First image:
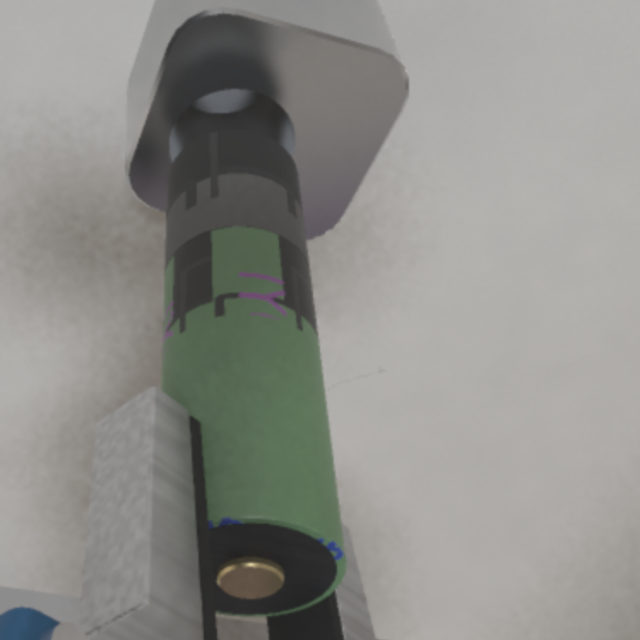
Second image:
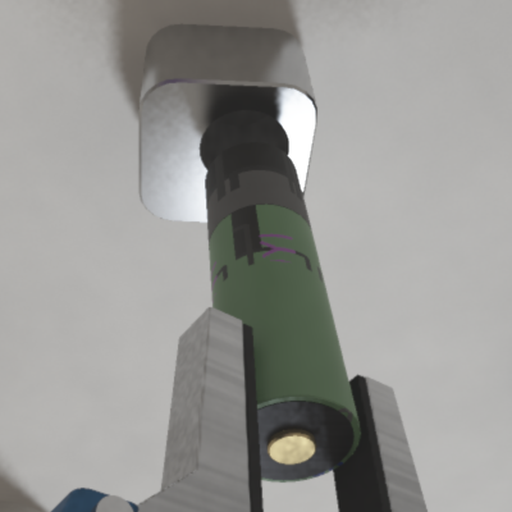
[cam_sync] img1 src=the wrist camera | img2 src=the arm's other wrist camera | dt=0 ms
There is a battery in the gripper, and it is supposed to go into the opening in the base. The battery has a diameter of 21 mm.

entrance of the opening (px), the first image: (232, 144)
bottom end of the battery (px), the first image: (232, 182)
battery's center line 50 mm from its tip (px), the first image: (243, 428)
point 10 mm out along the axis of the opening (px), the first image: (236, 178)
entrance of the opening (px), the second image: (244, 149)
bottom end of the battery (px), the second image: (251, 181)
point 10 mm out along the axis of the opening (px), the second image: (246, 174)
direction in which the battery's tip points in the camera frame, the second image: [-0.04, -0.60, 0.80]
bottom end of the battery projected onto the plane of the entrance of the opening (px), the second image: (248, 151)
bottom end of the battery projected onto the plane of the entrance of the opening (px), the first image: (227, 140)

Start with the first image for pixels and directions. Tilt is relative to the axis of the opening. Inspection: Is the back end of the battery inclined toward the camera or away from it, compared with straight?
The back end is inclined 2° away from the camera.

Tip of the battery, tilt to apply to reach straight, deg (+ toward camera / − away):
-2°

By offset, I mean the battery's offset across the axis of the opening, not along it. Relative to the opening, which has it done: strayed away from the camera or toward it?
toward

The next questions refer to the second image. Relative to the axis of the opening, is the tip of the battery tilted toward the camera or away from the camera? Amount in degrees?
away, 2 deg

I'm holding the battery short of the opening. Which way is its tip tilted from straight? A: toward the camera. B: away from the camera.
B
